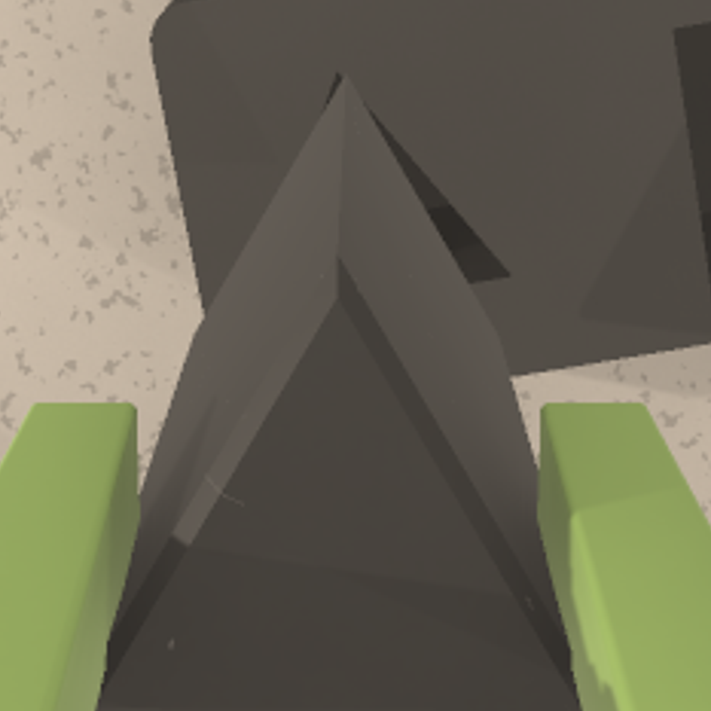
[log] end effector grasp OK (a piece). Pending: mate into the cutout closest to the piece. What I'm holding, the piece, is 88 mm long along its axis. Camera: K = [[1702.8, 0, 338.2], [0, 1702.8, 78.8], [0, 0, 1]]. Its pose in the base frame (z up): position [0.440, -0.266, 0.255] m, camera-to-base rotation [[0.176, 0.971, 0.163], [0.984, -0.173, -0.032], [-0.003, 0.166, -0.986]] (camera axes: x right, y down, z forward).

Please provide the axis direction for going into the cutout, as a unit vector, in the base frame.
[0.00, 0.00, -1.00]
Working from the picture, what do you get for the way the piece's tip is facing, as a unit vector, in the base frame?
[0.04, 0.00, -1.00]
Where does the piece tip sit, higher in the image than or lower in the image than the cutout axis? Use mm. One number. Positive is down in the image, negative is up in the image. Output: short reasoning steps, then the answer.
Tip at (346, 246), cutout at (365, 224)
Gap along the axis ≈ 27.0 mm
Pushed straight in, it lands at (345, 190)
Its miss has a component of 33.8 px up in the image
Scale that way ≈ 7.63 px/mm
Offset = 33.8 / 7.63 = 4.4 mm
Final answer: -4.4
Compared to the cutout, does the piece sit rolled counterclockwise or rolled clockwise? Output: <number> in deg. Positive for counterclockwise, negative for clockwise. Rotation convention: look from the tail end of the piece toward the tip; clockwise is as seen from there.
-10
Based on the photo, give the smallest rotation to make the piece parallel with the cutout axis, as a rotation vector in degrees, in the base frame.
[0, 2, 0]
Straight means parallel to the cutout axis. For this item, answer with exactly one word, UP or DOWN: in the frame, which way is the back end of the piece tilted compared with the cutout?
UP
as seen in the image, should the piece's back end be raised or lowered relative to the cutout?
it should be lowered.
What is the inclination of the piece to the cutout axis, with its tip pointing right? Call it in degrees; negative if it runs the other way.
0
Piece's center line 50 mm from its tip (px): (342, 384)
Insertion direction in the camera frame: [0.00, -0.17, 0.99]
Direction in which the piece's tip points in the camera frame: [0.01, -0.13, 0.99]
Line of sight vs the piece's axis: 13 degrees
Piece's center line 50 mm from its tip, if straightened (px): (346, 405)
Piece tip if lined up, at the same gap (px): (368, 284)
